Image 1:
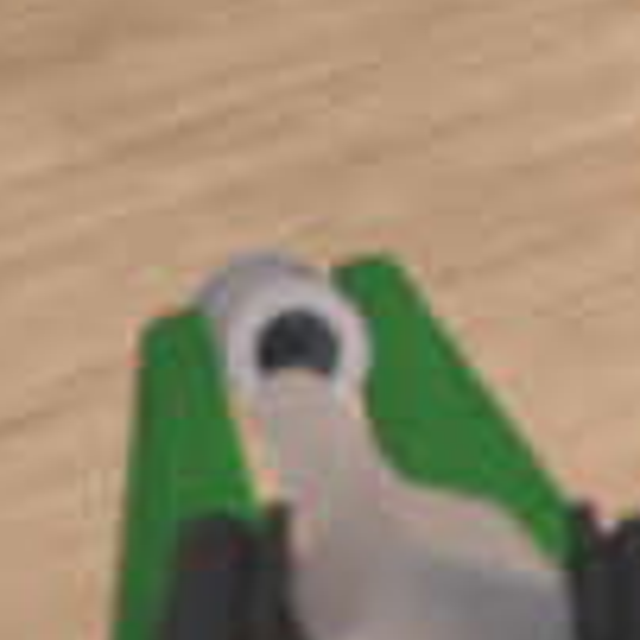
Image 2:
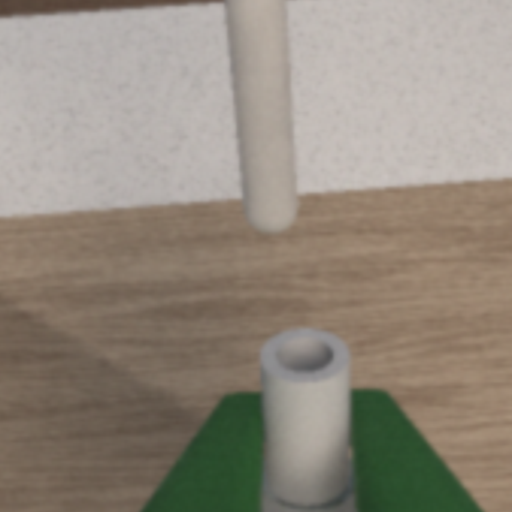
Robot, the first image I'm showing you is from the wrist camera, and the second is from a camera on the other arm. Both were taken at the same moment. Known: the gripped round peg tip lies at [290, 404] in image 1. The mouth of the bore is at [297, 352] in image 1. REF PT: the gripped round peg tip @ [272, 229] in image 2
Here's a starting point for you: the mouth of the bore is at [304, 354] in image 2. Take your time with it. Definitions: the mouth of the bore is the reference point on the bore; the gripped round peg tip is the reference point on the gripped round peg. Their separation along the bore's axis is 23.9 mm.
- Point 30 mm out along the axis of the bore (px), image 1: [344, 390]
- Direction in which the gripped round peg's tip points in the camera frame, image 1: [-0.20, -0.11, 0.97]
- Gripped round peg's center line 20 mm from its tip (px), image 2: [263, 108]
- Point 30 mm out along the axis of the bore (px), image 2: [300, 189]
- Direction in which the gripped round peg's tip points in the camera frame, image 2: [0.05, 0.87, 0.50]
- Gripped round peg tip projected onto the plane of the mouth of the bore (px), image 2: [277, 358]
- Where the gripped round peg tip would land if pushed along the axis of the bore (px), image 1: [259, 372]
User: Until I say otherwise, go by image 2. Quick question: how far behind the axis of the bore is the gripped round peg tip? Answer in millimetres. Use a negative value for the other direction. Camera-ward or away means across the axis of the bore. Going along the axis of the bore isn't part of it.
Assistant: -0.8
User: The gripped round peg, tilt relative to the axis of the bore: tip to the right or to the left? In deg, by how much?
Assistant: 2° right
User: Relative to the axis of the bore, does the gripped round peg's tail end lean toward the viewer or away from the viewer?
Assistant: Toward
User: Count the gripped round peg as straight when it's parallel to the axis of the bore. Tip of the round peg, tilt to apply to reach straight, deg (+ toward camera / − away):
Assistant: 4°
